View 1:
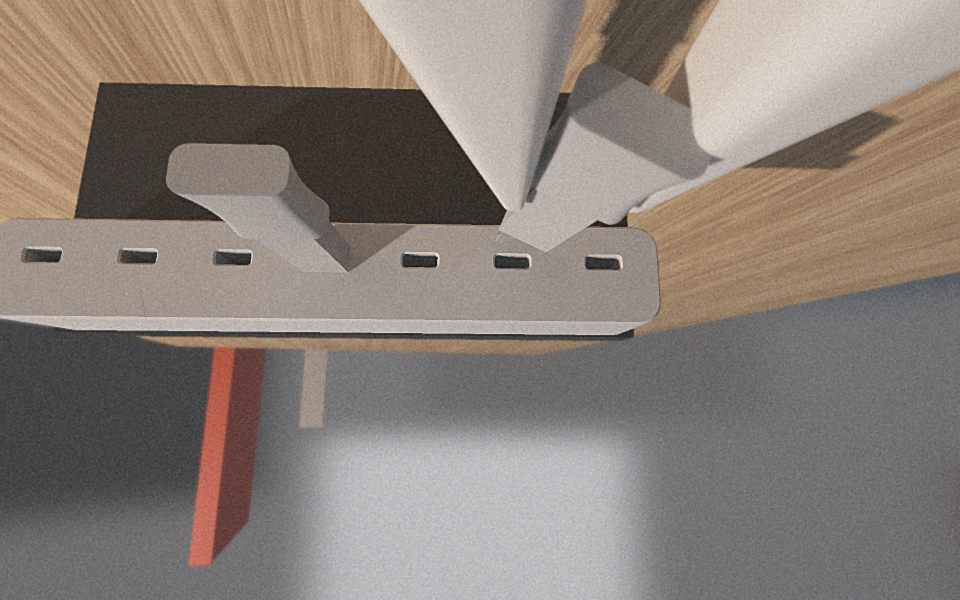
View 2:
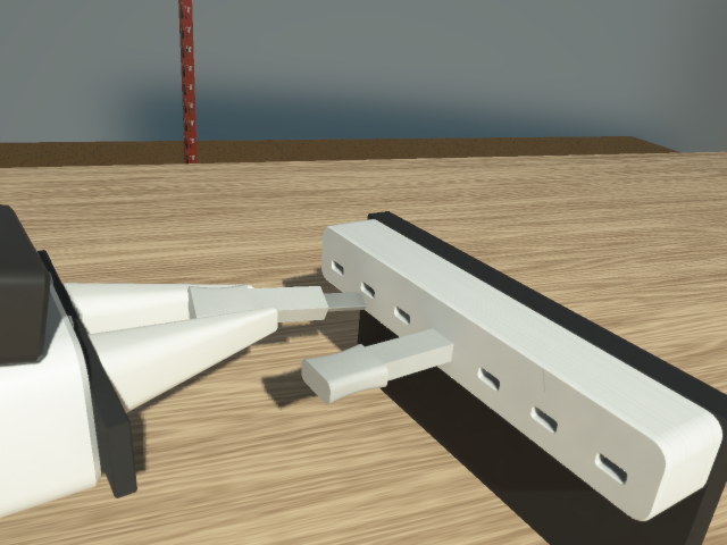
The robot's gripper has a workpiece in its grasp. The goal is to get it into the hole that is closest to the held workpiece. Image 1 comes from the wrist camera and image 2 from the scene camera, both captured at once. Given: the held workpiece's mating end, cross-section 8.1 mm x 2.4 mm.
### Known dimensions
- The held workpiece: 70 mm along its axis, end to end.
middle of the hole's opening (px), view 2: [367, 290]
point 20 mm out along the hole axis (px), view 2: [325, 299]
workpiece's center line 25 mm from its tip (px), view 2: [305, 303]
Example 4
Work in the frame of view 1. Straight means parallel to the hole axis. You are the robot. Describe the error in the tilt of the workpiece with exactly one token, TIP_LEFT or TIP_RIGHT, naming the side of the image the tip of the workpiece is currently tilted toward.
TIP_LEFT
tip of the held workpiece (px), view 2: [362, 300]
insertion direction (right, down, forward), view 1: [-0.03, 0.20, 0.98]
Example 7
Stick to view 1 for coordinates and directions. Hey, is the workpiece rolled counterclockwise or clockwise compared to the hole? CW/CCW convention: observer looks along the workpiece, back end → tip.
clockwise
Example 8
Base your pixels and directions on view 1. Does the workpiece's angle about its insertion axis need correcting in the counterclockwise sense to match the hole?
Yes.
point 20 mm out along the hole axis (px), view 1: [519, 237]
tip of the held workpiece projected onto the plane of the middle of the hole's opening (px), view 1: [509, 246]
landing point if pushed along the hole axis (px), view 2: [367, 299]
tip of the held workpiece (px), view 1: [510, 243]
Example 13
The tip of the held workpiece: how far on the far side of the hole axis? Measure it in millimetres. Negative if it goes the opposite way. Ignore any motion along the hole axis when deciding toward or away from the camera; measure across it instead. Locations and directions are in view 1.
3.7
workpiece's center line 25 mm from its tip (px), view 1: [537, 218]
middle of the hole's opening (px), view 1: [512, 261]
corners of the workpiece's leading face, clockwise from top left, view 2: [360, 292], [366, 305], [364, 309], [358, 295]
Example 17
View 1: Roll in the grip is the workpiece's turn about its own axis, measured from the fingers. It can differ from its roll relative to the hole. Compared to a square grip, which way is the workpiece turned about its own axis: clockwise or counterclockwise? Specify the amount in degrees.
23° clockwise
